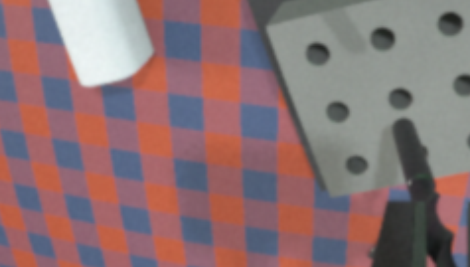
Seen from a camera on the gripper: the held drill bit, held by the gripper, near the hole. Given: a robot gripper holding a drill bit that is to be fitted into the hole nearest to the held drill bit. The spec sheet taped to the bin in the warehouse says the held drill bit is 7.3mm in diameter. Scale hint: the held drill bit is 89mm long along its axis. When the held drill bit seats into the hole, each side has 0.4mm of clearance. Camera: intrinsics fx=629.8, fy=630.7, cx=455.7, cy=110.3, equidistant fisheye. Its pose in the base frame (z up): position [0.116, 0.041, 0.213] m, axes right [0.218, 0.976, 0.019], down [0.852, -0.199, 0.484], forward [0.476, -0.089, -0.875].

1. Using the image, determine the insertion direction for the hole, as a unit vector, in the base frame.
[0.00, 0.00, -1.00]
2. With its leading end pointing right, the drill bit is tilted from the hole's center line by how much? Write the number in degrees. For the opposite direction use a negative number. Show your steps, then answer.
Leading end at (403, 128)
50 mm back along its center line: (428, 207)
If it were straight, that would be at (392, 233)
The difference has a component of 32.5 px right
At about 4.2 px/mm, that's 32.5 / 4.2 = 7.7 mm
Its rear end leans asin(7.7 / 50) = 9° that way, so its leading end points left
Final answer: -9
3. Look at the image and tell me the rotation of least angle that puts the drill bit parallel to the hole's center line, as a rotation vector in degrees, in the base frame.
[12, 6, 0]
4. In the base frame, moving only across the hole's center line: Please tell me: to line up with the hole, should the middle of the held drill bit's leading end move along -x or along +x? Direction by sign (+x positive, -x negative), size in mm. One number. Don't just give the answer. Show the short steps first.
Move right ≈ -1.9 mm, along [0.35, 0.93, 0.00]
Move farther from the camera ≈ 0.1 mm, along [0.93, -0.35, 0.00]
x: -1.9 × 0.35 + 0.1 × 0.93 = -0.6 mm
Final answer: -0.6
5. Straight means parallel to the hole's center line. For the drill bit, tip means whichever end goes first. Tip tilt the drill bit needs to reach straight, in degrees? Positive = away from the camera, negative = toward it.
-10°
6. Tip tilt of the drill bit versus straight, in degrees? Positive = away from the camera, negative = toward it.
+10°
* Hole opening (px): (400, 99)
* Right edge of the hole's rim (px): (412, 100)
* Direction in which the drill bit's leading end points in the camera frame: [-0.19, -0.35, 0.92]
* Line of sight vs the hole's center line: 28°
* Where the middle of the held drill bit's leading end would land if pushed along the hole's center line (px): (406, 99)
